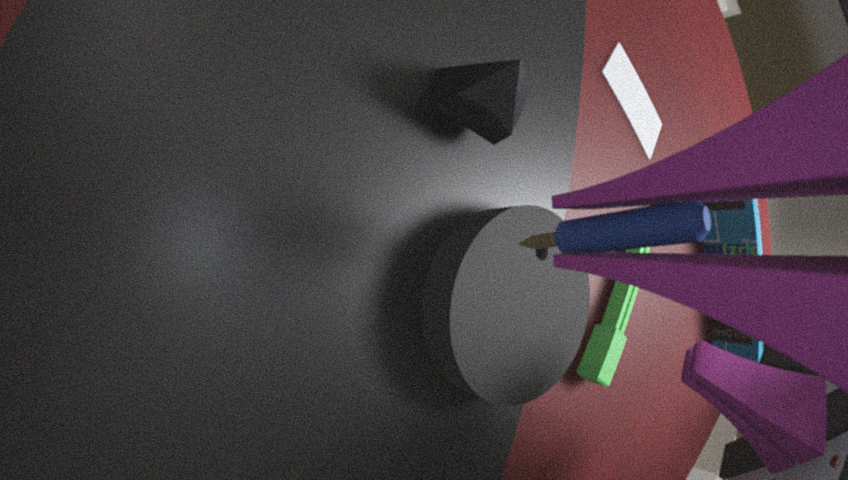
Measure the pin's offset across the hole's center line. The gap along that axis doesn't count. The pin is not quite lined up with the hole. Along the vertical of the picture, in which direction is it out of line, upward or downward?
Upward
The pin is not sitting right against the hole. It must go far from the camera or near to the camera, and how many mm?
Far from the camera, by 20 mm.
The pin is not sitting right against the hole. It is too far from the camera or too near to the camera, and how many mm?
Too near to the camera, by 20 mm.
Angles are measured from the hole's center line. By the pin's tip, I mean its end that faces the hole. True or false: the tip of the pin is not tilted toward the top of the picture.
True
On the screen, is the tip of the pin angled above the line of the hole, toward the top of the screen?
No
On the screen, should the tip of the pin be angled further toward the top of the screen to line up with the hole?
Yes
